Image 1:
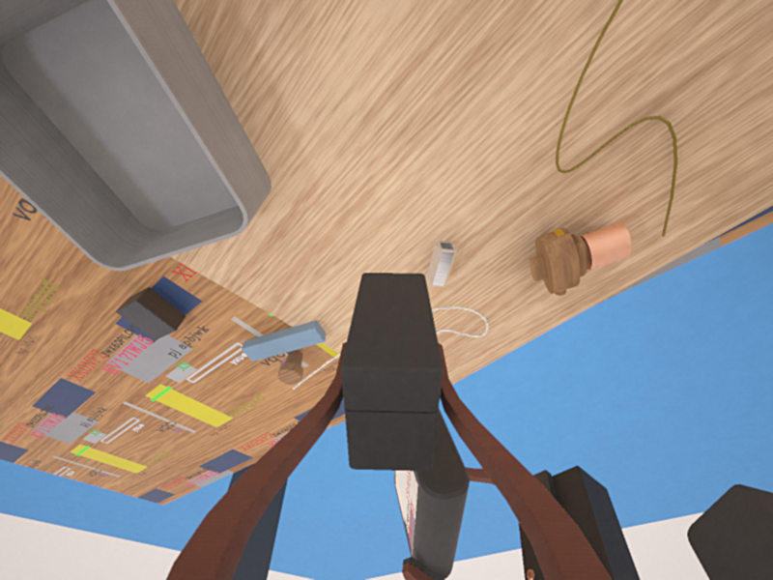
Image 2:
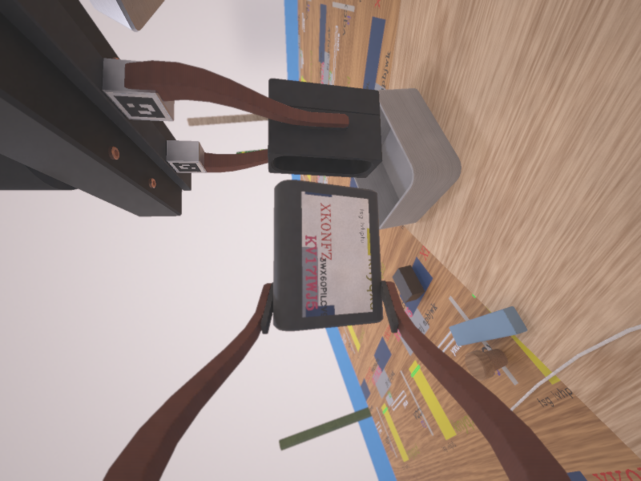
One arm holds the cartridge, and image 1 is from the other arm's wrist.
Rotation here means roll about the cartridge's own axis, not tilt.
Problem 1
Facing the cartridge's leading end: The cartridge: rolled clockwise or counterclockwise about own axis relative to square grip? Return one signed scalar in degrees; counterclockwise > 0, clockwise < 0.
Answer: 25
